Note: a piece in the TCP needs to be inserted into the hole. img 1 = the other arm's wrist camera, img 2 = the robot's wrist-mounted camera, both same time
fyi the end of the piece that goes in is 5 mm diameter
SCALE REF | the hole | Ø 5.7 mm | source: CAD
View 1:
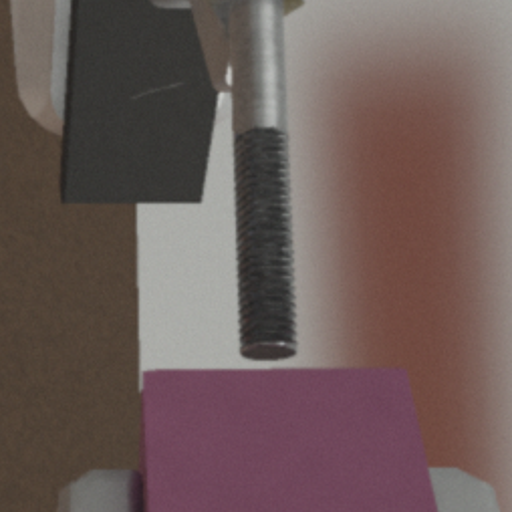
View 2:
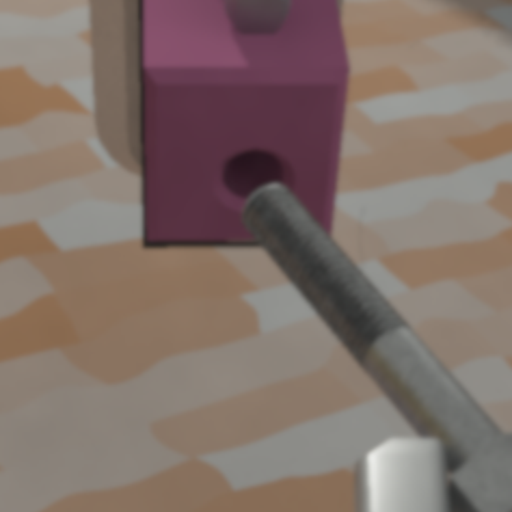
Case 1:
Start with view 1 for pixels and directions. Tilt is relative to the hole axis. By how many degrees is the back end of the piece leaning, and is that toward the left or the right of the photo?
5°, toward the right.
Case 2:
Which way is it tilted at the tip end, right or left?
left
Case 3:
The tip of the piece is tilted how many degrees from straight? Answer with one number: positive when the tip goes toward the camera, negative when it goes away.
-25°
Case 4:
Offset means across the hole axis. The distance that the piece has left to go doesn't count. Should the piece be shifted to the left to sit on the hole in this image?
Yes
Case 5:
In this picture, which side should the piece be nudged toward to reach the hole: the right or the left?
It should be nudged toward the left.
